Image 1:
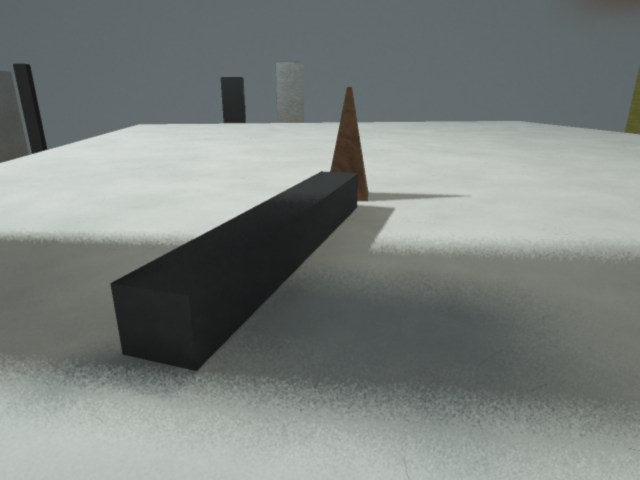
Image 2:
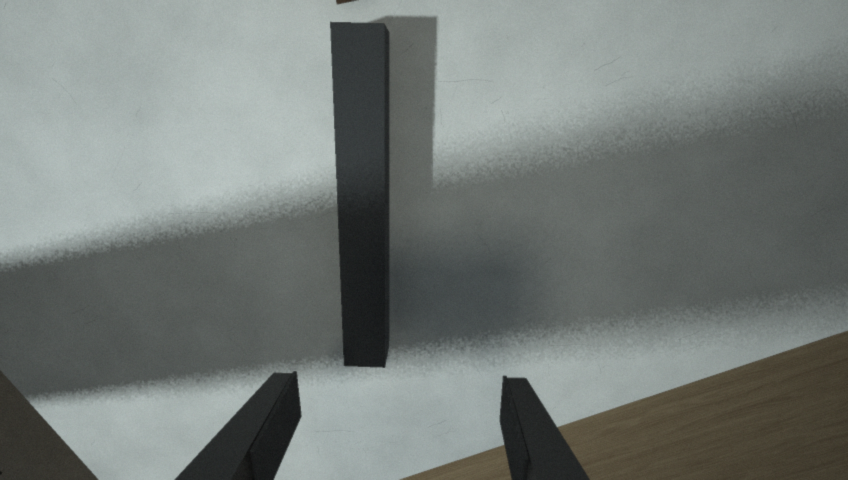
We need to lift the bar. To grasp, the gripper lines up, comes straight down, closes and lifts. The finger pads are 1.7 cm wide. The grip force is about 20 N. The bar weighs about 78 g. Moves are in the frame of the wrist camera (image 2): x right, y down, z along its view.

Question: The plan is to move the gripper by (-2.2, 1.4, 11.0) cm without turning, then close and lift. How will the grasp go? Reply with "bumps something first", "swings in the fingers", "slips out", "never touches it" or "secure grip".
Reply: secure grip

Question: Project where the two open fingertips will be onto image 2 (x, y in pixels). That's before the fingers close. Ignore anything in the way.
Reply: (321, 345) and (427, 347)

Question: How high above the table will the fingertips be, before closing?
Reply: 0.9 cm
